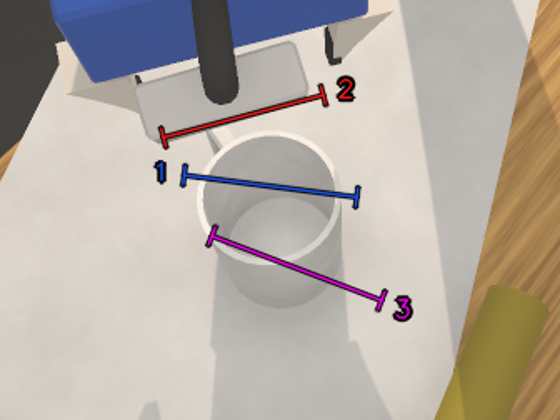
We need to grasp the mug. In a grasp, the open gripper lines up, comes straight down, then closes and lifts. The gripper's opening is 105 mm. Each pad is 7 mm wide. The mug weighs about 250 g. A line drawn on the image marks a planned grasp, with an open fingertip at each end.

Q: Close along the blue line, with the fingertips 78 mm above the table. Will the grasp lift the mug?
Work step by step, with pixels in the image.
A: Open fingertips: [184, 175] and [356, 197]
Way in: clear.
The fingers overlap it by 24 mm from their tips.
Width at the pads: 77 mm
Once gripped, the pads press on it about 20° from head-on.
Weight: about 250 g
Center of mass: [272, 221], 11 mm horizontally from the middle of where it's gripped
The pads can hold that.
Answer: Yes.
